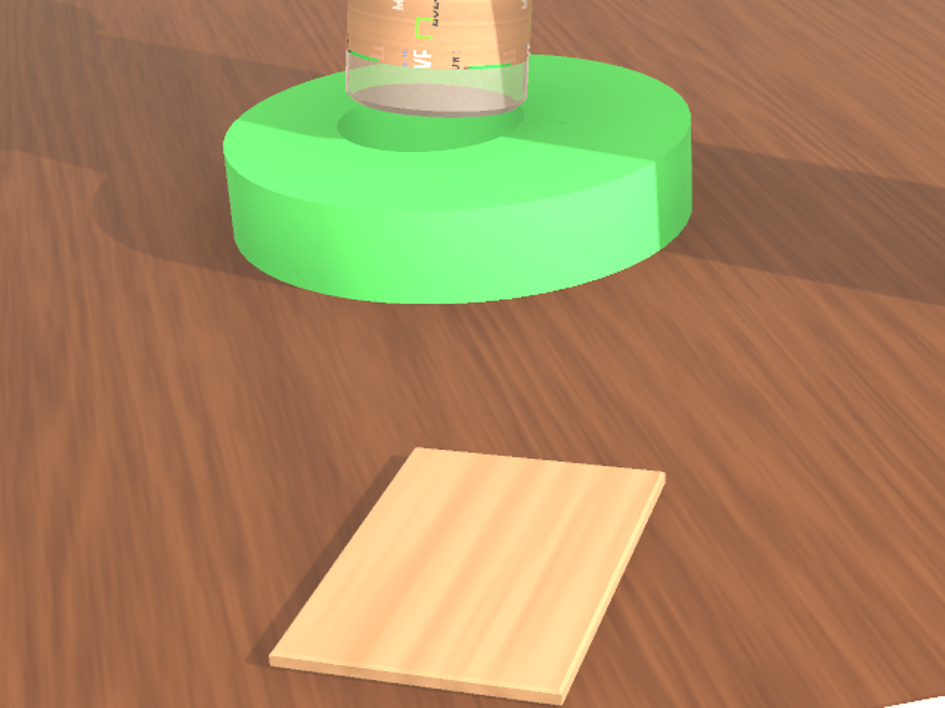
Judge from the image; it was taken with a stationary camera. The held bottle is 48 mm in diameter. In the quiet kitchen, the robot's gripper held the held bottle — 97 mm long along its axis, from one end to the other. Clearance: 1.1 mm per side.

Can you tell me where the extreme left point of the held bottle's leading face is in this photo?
[352, 96]

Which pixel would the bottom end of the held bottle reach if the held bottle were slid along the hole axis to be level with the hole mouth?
[437, 122]

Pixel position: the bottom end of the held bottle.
[435, 99]

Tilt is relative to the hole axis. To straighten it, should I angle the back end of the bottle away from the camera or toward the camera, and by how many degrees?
Toward the camera, 7 degrees

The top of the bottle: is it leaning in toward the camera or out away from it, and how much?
Out away from the camera, 7 degrees

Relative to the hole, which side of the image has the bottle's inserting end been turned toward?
Left

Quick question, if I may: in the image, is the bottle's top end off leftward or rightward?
It is off 7° rightward.

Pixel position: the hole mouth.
[430, 119]

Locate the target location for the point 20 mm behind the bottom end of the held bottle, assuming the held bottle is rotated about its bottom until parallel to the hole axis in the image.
[430, 26]

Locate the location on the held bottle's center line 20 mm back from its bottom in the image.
[439, 24]

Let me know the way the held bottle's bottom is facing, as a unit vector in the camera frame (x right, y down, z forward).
[-0.05, 0.95, 0.32]

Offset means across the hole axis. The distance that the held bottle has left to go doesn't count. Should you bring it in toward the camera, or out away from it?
Out away from it

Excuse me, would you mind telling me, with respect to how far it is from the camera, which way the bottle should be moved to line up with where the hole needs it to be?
Farther from the camera

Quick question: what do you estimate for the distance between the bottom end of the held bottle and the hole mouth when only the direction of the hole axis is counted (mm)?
6.3 mm
